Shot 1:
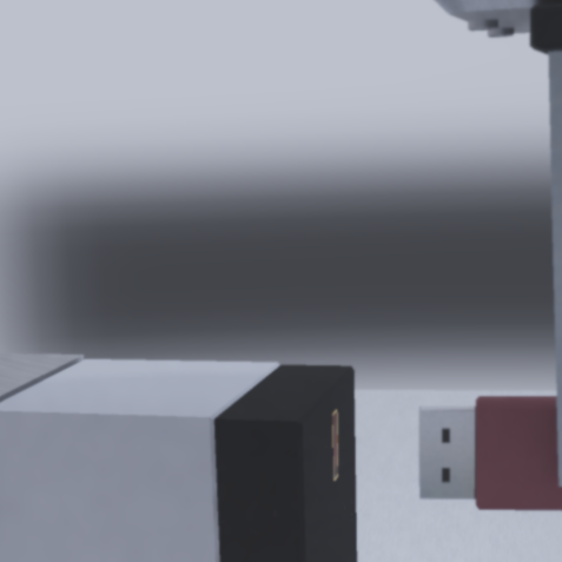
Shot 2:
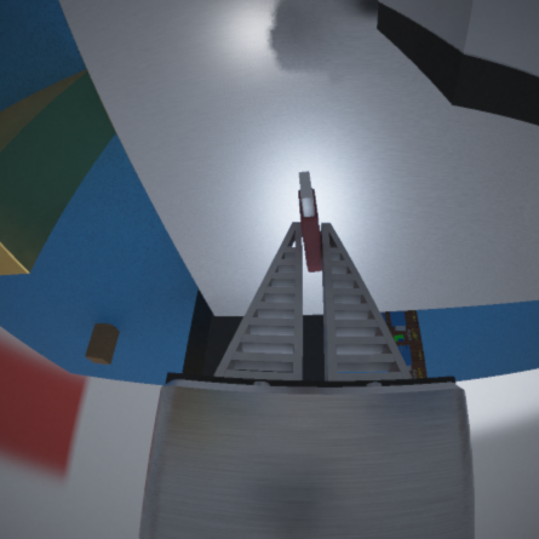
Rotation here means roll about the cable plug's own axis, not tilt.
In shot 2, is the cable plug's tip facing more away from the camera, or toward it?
Toward

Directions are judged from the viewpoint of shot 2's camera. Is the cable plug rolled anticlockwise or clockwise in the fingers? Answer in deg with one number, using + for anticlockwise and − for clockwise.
3
